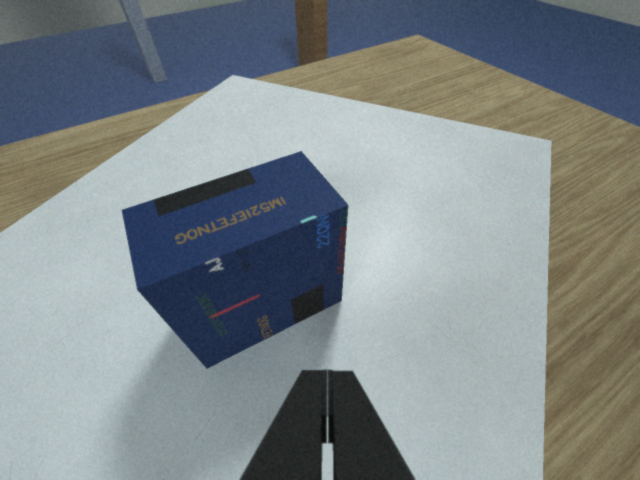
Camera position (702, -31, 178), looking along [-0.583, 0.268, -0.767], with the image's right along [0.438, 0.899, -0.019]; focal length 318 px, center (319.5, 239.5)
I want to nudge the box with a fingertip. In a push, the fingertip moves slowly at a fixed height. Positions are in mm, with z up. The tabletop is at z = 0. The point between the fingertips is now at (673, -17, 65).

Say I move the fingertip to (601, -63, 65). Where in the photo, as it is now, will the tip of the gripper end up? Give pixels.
(155, 274)

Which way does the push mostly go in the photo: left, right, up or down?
left

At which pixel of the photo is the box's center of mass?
(252, 263)

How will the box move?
It slides, and turns clockwise by about 25° (seen from above).

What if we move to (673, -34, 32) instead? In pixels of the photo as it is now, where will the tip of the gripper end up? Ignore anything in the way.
(288, 426)

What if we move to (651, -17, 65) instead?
(301, 326)

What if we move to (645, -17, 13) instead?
(303, 361)

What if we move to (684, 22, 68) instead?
(443, 356)

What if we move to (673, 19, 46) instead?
(405, 354)

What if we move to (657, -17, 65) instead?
(307, 340)
